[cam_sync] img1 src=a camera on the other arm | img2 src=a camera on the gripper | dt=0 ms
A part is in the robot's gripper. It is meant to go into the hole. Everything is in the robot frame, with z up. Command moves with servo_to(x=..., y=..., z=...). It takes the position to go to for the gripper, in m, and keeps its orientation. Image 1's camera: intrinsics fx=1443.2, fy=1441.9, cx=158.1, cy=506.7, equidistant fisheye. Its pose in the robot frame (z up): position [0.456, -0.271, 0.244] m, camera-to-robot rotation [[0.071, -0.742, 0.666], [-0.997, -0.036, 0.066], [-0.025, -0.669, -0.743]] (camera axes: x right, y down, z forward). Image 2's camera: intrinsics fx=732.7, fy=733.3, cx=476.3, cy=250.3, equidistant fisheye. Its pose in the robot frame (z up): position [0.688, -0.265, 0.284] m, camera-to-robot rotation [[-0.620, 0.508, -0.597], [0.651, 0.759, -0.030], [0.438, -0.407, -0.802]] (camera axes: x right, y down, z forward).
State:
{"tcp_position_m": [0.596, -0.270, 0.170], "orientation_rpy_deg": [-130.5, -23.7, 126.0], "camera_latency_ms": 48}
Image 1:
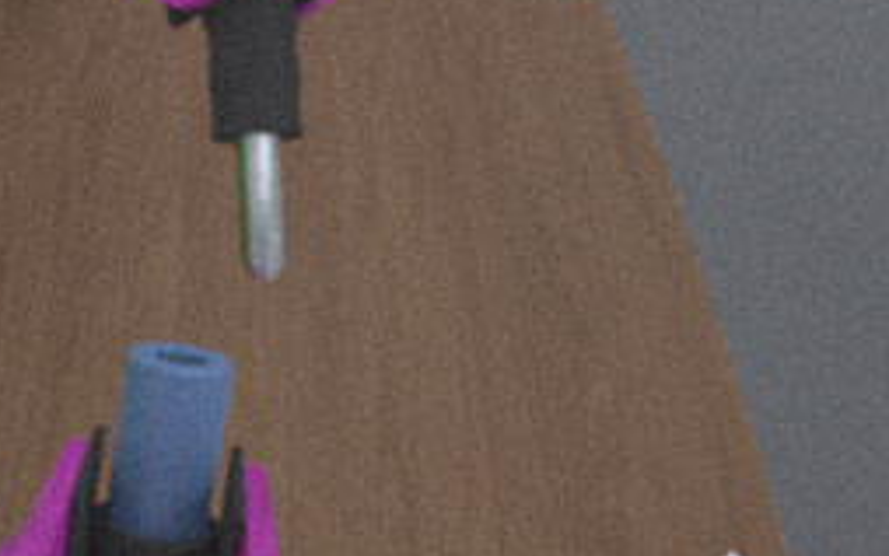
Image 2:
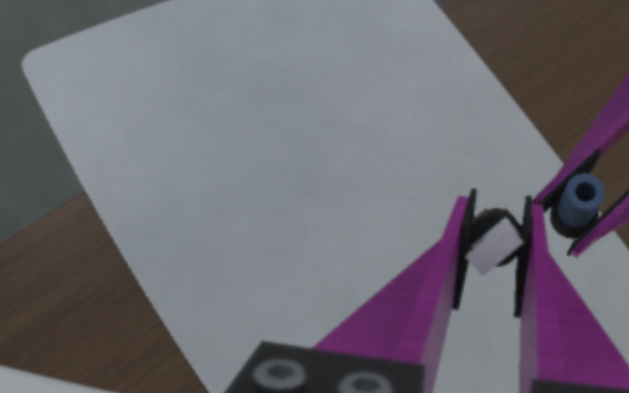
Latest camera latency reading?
48 ms

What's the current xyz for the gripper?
[0.596, -0.270, 0.170]
